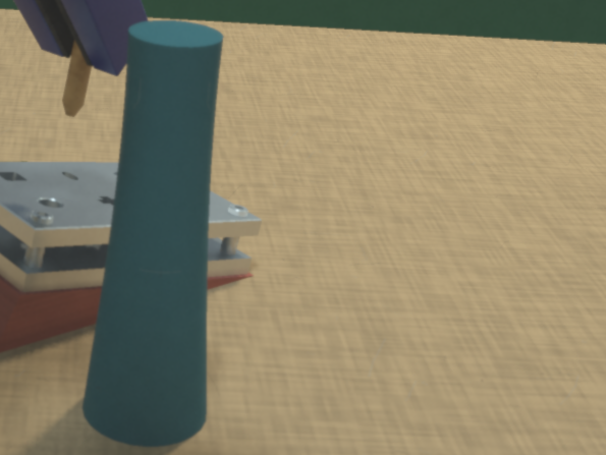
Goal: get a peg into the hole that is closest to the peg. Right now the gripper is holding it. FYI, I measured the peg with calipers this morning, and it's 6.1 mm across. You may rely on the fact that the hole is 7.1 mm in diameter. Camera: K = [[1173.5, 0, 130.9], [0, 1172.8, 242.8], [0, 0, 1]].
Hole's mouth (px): (50, 202)
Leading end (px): (70, 115)
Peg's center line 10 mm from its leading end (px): (77, 80)
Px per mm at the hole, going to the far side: 1.1
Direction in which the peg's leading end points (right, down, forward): [-0.22, 0.92, 0.32]
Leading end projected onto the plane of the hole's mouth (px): (52, 201)
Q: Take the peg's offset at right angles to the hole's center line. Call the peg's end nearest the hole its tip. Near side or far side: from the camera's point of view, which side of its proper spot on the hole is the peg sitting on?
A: Far side
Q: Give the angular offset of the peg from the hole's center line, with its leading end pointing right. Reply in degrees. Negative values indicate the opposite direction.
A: 0
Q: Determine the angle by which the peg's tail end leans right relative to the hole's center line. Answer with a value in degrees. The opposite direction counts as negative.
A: 0
